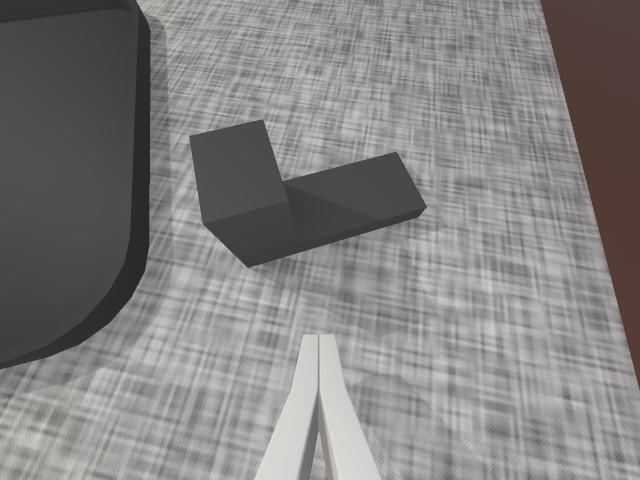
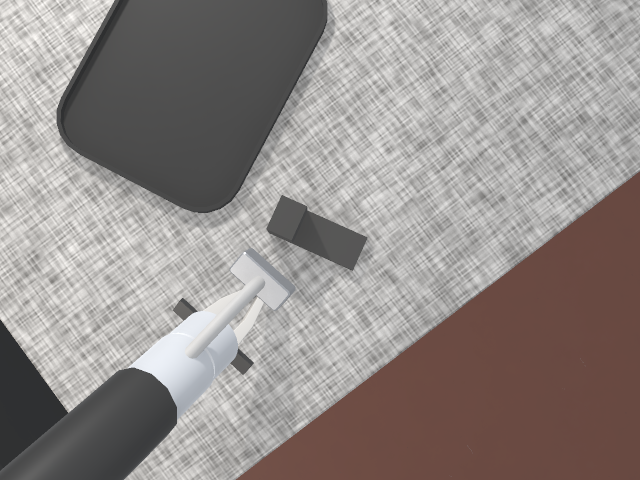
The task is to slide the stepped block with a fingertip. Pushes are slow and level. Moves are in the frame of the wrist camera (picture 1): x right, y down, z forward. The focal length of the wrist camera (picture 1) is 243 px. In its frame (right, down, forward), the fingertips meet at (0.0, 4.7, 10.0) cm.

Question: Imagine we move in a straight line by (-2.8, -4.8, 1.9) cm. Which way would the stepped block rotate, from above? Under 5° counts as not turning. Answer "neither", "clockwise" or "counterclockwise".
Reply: clockwise

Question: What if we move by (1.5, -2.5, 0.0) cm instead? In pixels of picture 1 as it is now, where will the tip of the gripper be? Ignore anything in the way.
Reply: (354, 293)
